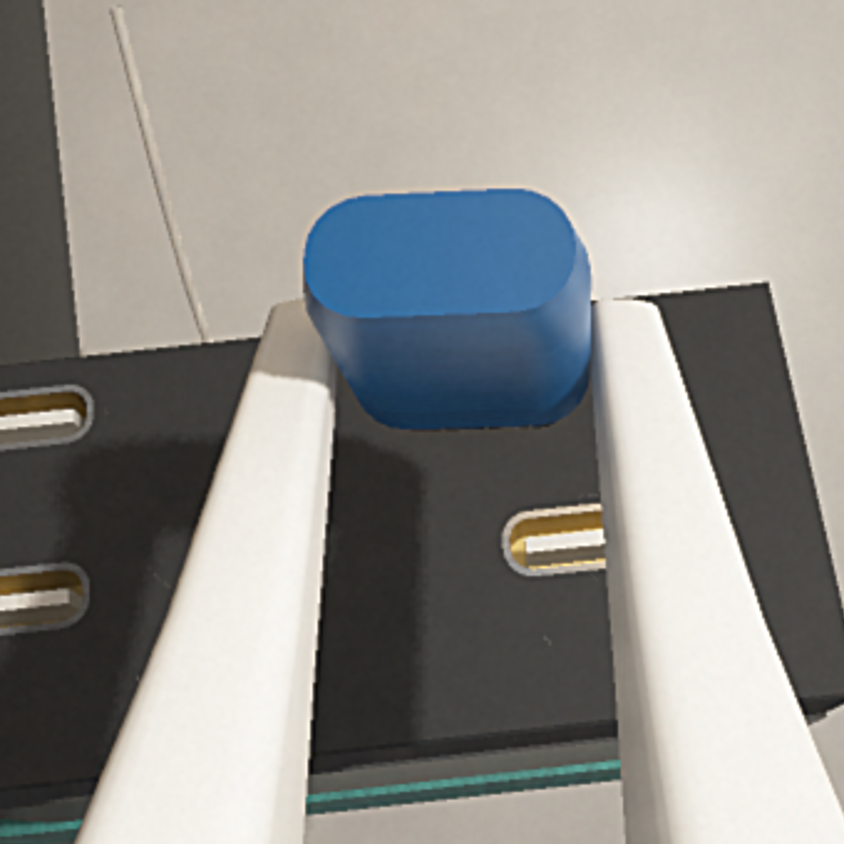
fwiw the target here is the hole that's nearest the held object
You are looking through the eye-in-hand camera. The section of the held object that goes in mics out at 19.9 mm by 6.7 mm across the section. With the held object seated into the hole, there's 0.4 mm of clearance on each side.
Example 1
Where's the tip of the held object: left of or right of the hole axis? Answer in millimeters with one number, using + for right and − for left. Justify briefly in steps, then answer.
Leading end at [479, 402], hole at [582, 537]
Gap along the axis ≈ 34.5 mm
Pushed straight in, it lands at [484, 487]
Its miss has a component of 100.7 px left
Scale that way ≈ 7.02 px/mm
Offset = 100.7 / 7.02 = 14.3 mm
So: -14.3
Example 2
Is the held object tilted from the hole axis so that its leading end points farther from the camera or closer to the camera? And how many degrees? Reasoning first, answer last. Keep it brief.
Leading end at [479, 402]
30 mm back along its center line: [453, 307]
If it were straight, that would be at [472, 289]
The difference has a component of 18.9 px closer to the camera
At about 9.61 px/mm, that's 18.9 / 9.61 = 2.0 mm
Its back end leans asin(2.0 / 30) = 4° that way, so its leading end points farther from the camera
So: 4° farther
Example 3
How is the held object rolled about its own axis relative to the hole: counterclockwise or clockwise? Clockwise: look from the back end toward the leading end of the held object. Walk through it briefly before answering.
Across its leading end, its midline runs from [395, 405] to [564, 399]
Matched to the hole, that would run from [396, 413] to [563, 391]
So it's rolled about 6° clockwise
So: clockwise
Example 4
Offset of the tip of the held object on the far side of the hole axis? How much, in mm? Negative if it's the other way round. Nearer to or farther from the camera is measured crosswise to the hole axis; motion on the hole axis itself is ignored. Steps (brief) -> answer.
Leading end at [479, 402], hole at [582, 537]
Gap along the axis ≈ 34.5 mm
Pushed straight in, it lands at [484, 487]
Its miss has a component of 42.2 px farther from the camera
Scale that way ≈ 6.8 px/mm
Offset = 42.2 / 6.8 = 6.2 mm
So: 6.2
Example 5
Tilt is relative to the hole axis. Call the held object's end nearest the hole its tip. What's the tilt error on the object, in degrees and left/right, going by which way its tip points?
3° right
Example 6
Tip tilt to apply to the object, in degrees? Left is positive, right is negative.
+3°
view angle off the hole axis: 15°
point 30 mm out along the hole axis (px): [596, 474]
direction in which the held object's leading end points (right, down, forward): [0.09, 0.33, 0.94]
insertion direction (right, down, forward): [0.03, 0.39, 0.92]
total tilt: 5°
